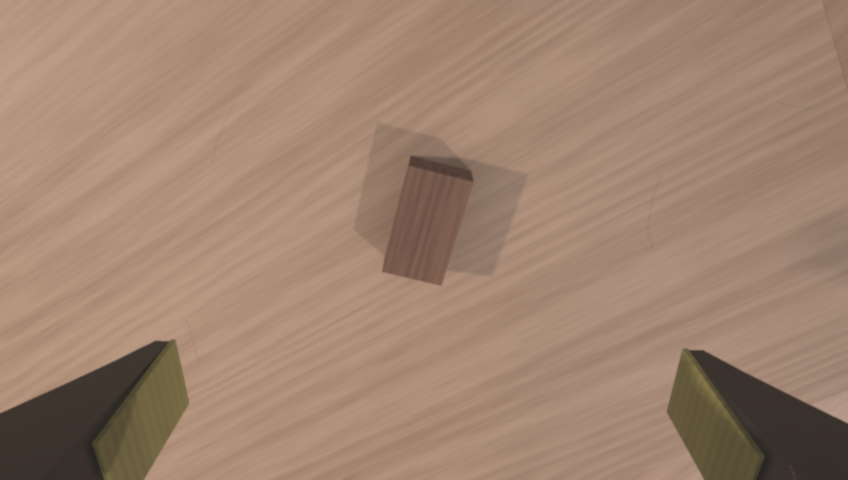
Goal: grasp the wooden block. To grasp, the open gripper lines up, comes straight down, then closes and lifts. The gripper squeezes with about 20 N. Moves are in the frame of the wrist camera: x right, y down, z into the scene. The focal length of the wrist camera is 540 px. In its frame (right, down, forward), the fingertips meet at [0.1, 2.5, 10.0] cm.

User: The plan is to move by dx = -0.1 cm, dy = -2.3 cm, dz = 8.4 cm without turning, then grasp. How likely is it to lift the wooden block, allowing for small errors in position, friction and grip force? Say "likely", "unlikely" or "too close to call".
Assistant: likely

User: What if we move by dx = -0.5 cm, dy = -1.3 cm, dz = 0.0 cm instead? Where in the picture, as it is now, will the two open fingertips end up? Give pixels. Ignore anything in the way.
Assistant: [156, 303] and [646, 311]

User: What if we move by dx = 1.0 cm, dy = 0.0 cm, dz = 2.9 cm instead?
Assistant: [280, 342] and [661, 349]

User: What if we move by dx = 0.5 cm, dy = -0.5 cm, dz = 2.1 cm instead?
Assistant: [245, 329] and [651, 336]

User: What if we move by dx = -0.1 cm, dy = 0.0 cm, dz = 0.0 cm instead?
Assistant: [177, 370] and [667, 378]

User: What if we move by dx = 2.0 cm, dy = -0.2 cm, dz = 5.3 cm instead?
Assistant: [335, 320] and [657, 326]

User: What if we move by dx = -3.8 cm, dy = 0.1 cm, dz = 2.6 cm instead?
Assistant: [71, 347] and [459, 354]
